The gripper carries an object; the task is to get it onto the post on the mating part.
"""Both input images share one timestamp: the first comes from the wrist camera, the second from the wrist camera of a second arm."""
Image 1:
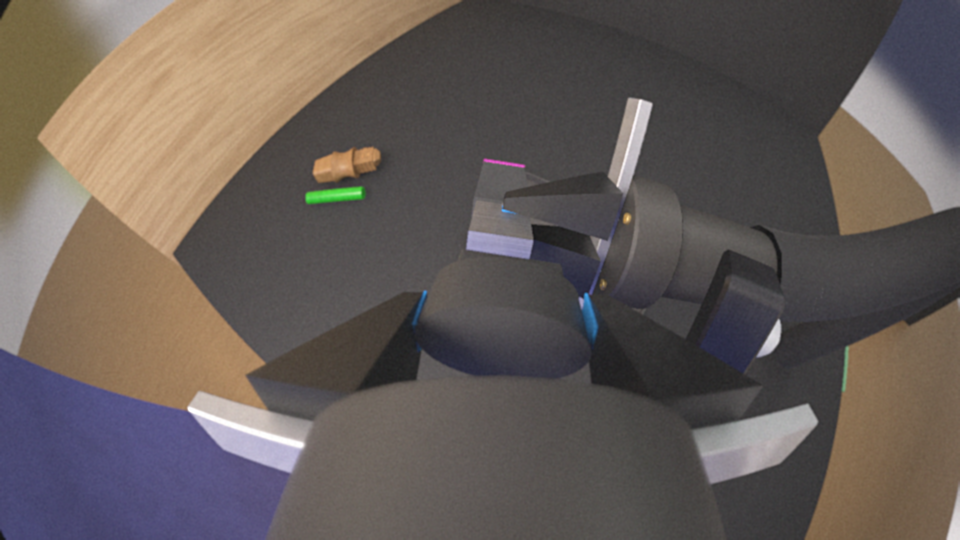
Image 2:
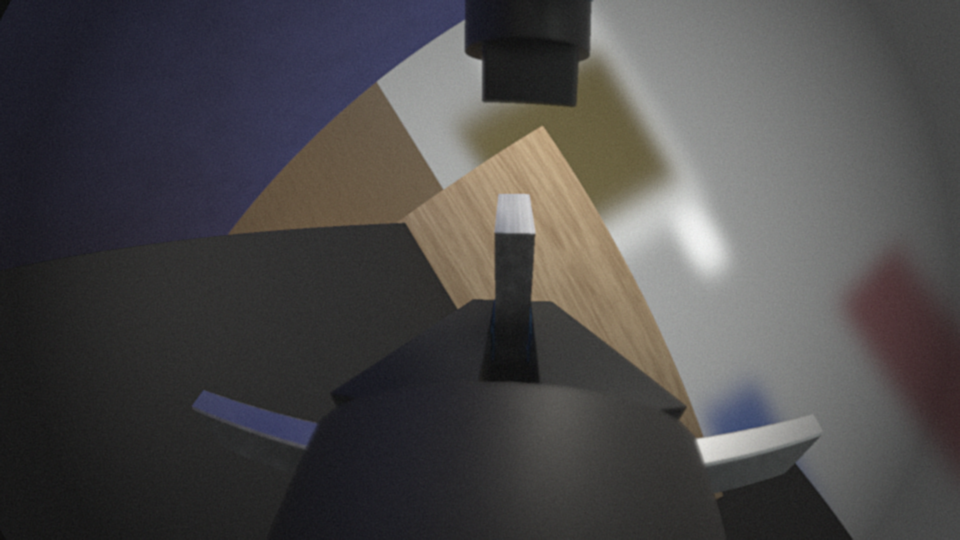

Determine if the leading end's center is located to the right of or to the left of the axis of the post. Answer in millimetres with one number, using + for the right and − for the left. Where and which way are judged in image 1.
3.4
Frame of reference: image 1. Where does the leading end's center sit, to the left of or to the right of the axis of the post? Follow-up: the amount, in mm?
right, 3.4 mm
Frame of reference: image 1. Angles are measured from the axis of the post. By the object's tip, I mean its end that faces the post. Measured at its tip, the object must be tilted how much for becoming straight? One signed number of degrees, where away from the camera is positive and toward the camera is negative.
-2°
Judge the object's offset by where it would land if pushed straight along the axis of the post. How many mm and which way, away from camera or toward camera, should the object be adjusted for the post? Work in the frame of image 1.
1.3 mm away from the camera.
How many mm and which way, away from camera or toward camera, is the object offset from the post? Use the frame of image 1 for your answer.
1.3 mm toward the camera.
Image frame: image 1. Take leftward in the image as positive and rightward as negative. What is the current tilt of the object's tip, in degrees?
-2°
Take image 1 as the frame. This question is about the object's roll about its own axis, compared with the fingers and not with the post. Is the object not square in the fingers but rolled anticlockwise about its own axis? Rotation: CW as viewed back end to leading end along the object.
no
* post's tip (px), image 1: (499, 244)
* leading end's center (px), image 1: (508, 276)
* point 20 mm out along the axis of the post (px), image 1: (498, 271)
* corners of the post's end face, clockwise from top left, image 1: (468, 230), (533, 240), (529, 258), (466, 249)
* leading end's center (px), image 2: (524, 102)
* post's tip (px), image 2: (514, 210)
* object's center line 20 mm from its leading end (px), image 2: (526, 9)
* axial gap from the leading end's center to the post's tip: 25.3 mm
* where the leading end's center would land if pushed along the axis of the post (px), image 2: (522, 215)
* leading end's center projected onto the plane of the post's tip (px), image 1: (508, 242)
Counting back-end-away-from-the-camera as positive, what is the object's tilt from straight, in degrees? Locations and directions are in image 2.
2 degrees
